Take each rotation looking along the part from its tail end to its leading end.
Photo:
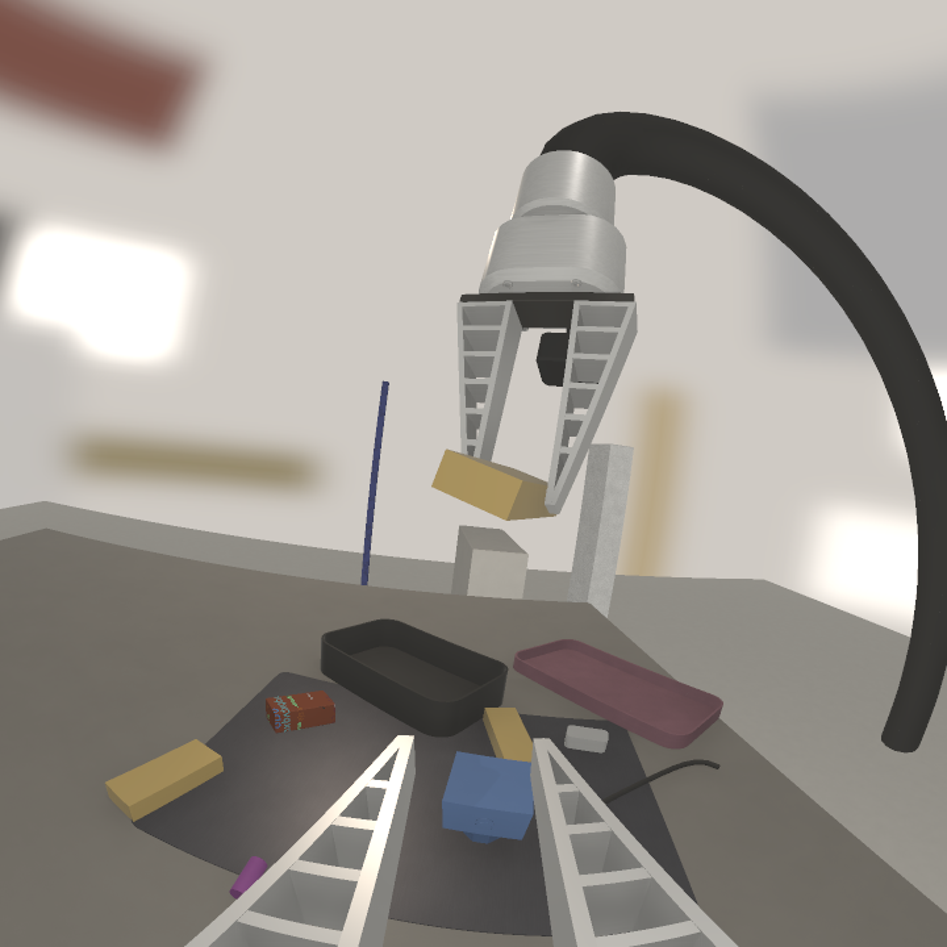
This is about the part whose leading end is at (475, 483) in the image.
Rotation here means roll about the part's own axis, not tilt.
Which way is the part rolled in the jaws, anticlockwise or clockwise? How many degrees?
anticlockwise, 16.1 degrees
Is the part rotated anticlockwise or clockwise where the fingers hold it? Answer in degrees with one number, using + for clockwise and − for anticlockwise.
-16.1
